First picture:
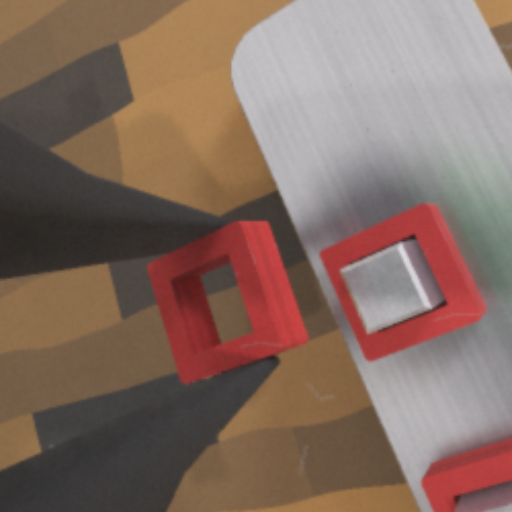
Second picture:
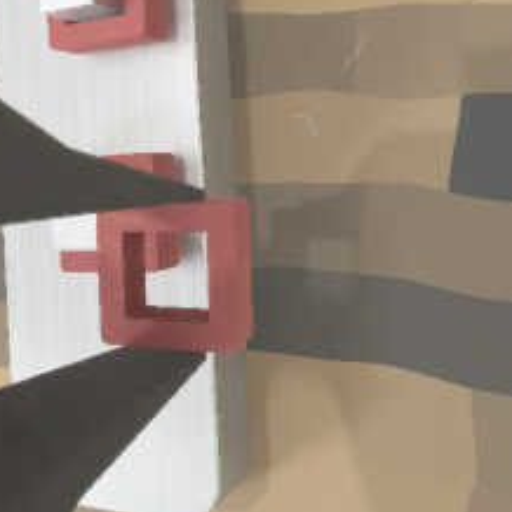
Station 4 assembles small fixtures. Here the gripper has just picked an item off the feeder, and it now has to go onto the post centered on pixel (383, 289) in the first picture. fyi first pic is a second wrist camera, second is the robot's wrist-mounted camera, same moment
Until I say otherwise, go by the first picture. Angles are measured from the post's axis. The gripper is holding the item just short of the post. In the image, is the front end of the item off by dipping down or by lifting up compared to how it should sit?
down
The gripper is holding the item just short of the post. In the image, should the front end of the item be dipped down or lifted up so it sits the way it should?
up
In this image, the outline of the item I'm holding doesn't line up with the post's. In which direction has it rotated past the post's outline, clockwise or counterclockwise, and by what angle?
Clockwise, 3°.
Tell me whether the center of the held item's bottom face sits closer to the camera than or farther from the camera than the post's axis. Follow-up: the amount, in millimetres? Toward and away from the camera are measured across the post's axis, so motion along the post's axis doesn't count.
27.0 mm farther
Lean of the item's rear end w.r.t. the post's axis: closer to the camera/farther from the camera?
Farther
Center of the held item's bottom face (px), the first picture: (239, 299)
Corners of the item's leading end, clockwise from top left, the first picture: (176, 261), (268, 218), (310, 342), (211, 375)
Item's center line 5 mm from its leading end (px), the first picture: (224, 302)
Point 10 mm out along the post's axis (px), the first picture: (368, 295)
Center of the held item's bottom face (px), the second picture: (184, 265)
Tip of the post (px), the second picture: (74, 217)
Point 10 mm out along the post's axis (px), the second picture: (42, 220)
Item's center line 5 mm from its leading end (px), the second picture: (174, 271)
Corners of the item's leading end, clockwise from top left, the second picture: (118, 196), (249, 197), (253, 338), (123, 329)
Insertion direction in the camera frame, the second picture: [0.49, -0.01, 0.87]
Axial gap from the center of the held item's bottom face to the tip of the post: 3.9 mm
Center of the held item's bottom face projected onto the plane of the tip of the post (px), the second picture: (194, 263)
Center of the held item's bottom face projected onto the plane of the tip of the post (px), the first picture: (247, 297)
